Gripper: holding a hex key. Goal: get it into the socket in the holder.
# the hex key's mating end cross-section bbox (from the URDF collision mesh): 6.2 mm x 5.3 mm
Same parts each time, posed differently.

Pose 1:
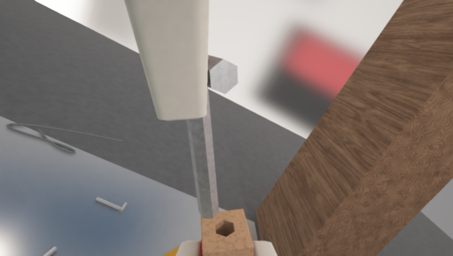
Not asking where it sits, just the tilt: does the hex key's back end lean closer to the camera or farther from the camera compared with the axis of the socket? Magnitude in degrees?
closer, 1°

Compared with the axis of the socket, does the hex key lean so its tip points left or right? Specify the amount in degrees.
right, 2°

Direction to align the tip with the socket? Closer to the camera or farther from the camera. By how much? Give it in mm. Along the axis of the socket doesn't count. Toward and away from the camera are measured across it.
0 mm

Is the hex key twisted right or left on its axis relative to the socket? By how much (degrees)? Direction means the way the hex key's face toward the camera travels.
right, 20°

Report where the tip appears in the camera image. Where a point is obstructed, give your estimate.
(208, 212)

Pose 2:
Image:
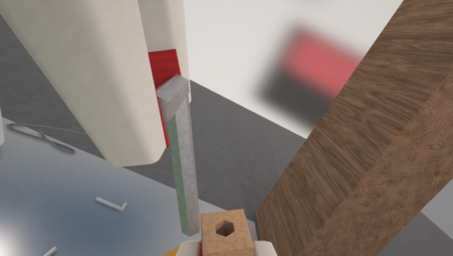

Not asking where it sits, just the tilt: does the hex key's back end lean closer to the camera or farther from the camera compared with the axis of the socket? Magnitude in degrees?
0°

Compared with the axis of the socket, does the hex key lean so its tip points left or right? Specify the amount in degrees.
0°

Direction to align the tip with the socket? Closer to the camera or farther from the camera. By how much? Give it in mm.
0 mm

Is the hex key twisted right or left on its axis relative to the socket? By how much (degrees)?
left, 10°

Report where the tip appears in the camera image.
(191, 229)

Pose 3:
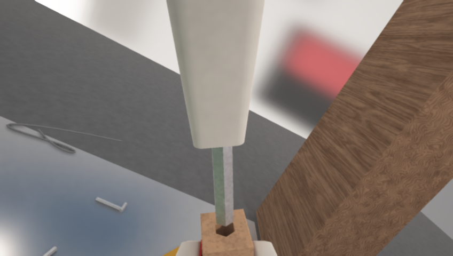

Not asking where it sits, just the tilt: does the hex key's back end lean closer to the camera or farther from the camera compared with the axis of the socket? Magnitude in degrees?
0°

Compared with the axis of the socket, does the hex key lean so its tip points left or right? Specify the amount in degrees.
0°

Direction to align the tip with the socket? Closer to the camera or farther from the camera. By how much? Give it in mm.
0 mm

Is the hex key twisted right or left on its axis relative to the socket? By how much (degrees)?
0°

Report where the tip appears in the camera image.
(224, 219)

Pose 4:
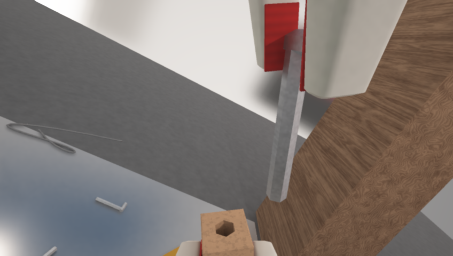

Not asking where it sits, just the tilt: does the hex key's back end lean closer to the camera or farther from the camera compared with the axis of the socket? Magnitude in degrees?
farther, 2°

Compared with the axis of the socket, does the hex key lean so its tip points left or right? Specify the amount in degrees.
left, 4°

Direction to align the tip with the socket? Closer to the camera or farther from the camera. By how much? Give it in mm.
closer, 3 mm

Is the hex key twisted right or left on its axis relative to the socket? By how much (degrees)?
right, 4°

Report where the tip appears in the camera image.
(275, 196)

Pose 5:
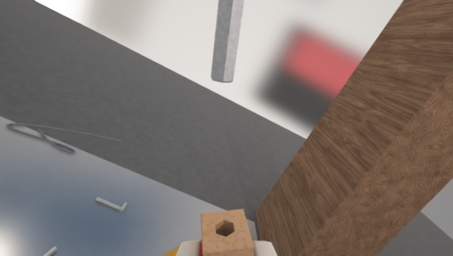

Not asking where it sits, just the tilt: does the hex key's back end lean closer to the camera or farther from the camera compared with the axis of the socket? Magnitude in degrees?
farther, 1°

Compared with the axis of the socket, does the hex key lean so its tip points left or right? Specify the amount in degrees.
left, 9°

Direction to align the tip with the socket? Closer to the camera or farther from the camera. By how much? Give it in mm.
closer, 3 mm

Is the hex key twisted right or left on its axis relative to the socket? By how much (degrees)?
0°

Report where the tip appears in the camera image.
(221, 80)

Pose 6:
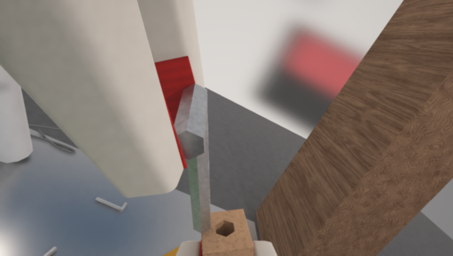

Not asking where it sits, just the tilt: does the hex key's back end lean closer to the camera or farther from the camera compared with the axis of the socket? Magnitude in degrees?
closer, 10°

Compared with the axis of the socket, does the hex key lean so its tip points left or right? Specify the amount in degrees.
left, 2°

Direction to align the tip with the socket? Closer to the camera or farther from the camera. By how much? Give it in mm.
closer, 1 mm

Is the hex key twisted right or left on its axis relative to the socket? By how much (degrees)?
left, 6°

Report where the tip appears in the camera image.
(202, 225)

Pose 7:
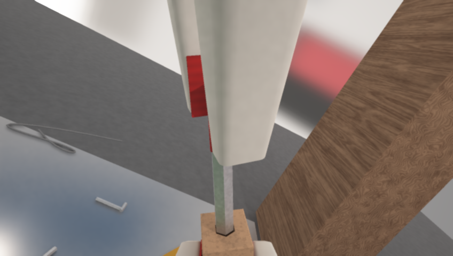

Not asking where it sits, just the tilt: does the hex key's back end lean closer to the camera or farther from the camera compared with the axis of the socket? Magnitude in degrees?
0°

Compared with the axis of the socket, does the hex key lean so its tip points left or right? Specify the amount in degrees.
0°

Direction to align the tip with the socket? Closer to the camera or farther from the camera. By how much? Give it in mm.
0 mm

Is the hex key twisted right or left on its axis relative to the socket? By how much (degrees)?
0°

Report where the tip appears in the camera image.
(224, 228)

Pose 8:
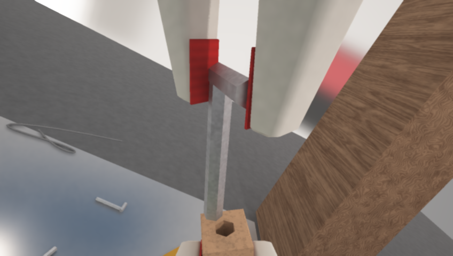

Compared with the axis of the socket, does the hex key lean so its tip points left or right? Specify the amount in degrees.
left, 6°

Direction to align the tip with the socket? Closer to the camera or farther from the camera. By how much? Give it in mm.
closer, 2 mm

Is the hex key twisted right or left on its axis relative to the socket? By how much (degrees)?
right, 13°

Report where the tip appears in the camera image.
(212, 215)
